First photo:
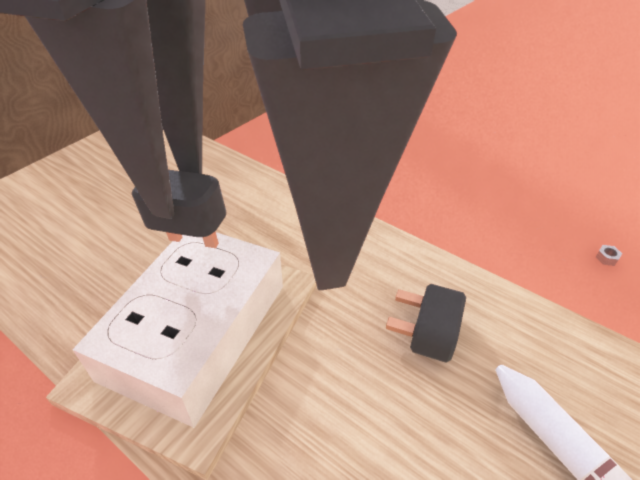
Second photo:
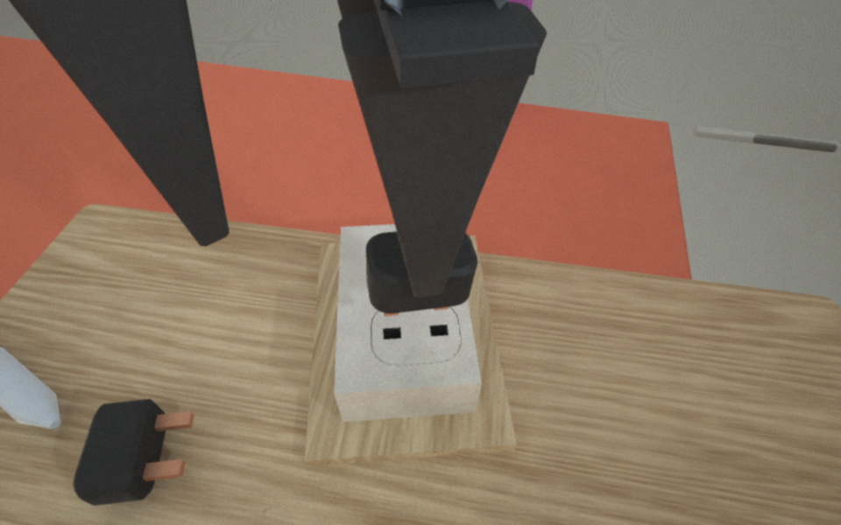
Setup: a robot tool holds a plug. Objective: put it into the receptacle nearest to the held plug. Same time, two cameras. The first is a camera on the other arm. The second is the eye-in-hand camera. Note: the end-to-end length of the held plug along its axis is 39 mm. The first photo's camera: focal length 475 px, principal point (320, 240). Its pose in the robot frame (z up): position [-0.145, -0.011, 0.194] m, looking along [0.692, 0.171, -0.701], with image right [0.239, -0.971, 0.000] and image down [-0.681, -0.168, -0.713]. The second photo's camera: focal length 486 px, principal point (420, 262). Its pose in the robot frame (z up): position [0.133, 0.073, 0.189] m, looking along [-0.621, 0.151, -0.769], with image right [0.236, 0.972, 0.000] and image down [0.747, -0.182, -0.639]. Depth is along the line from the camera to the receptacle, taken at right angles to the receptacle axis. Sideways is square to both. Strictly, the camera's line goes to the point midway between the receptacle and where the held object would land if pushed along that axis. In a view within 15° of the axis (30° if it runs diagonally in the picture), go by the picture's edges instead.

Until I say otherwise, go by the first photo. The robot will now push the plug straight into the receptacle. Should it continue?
Not yet. Swing the plug's top 3 degrees right and 3 degrees closer to the camera, pivoting on its lower end. Turn it 7 degrees clockwise, as seen from its top. Then guide it straight in.
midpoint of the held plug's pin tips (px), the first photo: (194, 242)
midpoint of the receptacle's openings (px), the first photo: (200, 266)
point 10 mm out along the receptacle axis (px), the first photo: (196, 254)
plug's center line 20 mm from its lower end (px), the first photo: (184, 214)
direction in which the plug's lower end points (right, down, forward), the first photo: [0.07, 0.73, 0.68]
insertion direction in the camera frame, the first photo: [0.00, 0.71, 0.70]
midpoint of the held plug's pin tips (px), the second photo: (415, 309)
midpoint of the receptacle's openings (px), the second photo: (415, 331)
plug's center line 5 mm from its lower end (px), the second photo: (416, 302)
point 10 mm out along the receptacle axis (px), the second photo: (415, 320)
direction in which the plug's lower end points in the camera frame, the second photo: [-0.07, 0.64, 0.76]
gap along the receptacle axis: 19.0 mm
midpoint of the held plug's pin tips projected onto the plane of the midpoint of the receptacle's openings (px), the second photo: (415, 332)
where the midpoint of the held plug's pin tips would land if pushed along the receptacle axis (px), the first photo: (200, 266)
